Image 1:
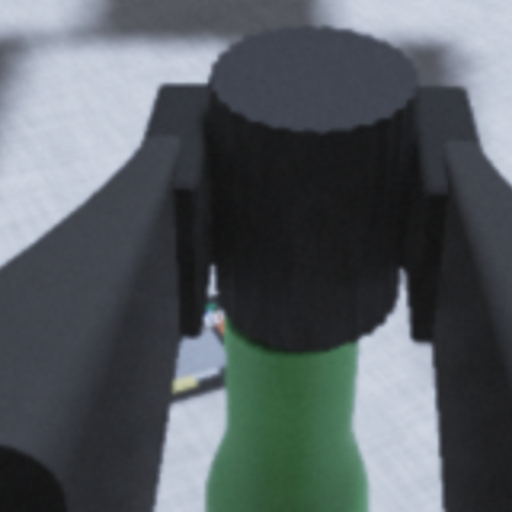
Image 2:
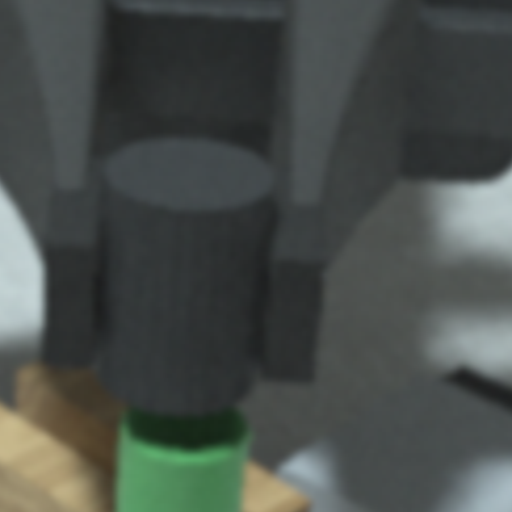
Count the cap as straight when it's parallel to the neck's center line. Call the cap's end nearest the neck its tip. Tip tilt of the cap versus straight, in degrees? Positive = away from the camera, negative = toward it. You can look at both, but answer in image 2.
-3°
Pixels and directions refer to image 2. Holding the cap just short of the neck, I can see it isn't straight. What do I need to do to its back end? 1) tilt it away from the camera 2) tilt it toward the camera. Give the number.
2
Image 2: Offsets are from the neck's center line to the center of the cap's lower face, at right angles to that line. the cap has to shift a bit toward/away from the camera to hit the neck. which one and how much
toward, 2.7 mm
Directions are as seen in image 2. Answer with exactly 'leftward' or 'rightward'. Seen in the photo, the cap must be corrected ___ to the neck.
rightward
